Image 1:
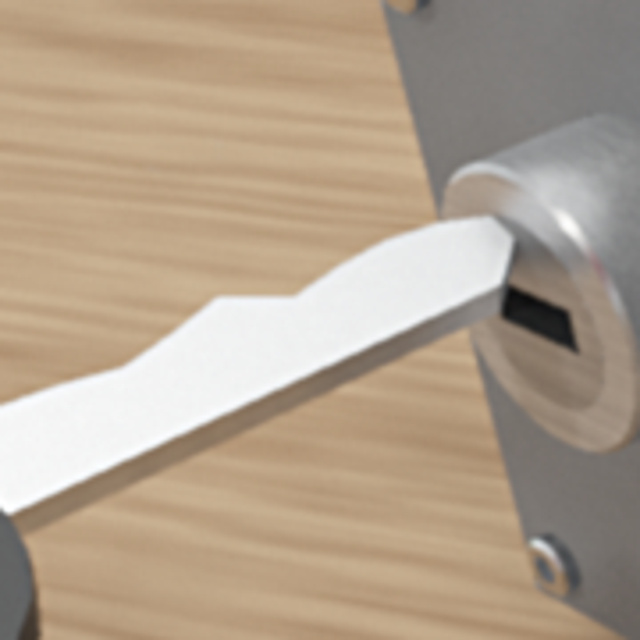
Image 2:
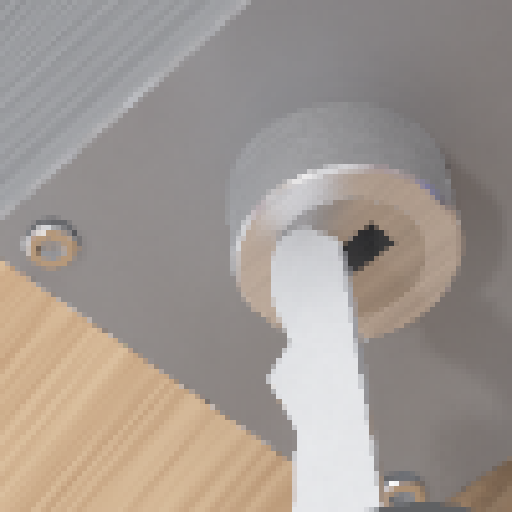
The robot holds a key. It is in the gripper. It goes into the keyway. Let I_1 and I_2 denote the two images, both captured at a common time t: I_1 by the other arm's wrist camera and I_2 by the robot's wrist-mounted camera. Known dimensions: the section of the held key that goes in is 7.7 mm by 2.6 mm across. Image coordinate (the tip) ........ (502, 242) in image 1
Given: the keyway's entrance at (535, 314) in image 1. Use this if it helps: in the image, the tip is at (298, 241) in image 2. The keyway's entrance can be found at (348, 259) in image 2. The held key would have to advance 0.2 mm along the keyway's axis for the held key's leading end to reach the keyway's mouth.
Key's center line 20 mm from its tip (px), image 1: (208, 374)
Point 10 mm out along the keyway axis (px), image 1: (400, 378)
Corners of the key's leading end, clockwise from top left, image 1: (490, 216), (513, 238), (512, 267), (490, 245)
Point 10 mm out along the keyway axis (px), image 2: (360, 334)
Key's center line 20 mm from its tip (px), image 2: (319, 403)
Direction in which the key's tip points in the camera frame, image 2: [0.00, -0.65, 0.76]
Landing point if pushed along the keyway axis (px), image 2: (298, 240)
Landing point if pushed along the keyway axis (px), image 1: (504, 240)

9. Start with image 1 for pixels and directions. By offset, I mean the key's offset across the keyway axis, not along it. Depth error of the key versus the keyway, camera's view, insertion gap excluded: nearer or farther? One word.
nearer

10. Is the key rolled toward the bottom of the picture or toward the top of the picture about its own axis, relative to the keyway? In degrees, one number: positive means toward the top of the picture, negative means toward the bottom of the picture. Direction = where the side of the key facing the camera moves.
-24

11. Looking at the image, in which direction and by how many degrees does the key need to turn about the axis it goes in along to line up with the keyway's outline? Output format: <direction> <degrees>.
counterclockwise 24

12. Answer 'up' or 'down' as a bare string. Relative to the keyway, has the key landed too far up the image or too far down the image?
up

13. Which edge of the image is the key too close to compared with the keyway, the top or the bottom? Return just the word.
top

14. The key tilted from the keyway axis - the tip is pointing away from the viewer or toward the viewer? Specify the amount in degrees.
Toward, 1 deg

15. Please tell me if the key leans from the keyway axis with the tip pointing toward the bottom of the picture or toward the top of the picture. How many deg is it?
0 deg
